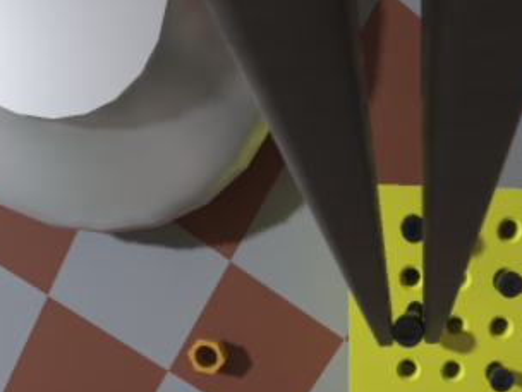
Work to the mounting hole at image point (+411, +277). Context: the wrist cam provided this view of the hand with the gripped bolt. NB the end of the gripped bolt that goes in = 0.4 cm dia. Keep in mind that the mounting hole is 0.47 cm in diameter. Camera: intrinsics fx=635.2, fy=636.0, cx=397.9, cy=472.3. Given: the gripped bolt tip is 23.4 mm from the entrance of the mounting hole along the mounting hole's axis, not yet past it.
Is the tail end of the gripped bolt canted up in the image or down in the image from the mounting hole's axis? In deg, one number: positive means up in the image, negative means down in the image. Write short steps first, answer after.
Tip at (415, 309)
20 mm back along its center line: (409, 327)
If it were straight, that would be at (417, 326)
The difference has a component of 0.9 px down in the image
At about 5.17 px/mm, that's 0.9 / 5.17 = 0.2 mm
Its tail end leans asin(0.2 / 20) = 1° that way, so its tip points up in the image
Answer: -1
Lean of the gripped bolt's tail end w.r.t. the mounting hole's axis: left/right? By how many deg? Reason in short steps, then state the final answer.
Tip at (415, 309)
20 mm back along its center line: (409, 327)
If it were straight, that would be at (417, 326)
The difference has a component of 8.3 px left
At about 5.12 px/mm, that's 8.3 / 5.12 = 1.6 mm
Its tail end leans asin(1.6 / 20) = 5° that way, so its tip points right
Answer: left, 5 degrees
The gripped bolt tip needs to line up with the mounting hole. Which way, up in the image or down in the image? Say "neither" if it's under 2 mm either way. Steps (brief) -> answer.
Tip at (415, 309), mounting hole at (411, 277)
Gap along the axis ≈ 23.4 mm
Pushed straight in, it lands at (413, 294)
Its miss has a component of 16.9 px down in the image
Scale that way ≈ 4.04 px/mm
Offset = 16.9 / 4.04 = 4.2 mm
Answer: up
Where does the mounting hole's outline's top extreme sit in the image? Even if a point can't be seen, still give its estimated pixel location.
(411, 268)
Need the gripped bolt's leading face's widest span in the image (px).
18 px
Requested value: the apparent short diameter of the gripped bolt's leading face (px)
18 px
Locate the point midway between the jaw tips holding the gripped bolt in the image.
(408, 328)
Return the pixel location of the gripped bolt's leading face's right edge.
(424, 309)
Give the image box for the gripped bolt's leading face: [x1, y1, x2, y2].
[406, 300, 424, 318]
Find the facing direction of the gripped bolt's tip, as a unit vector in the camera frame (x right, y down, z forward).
[0.08, -0.41, 0.91]
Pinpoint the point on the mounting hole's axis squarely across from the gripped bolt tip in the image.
(413, 290)
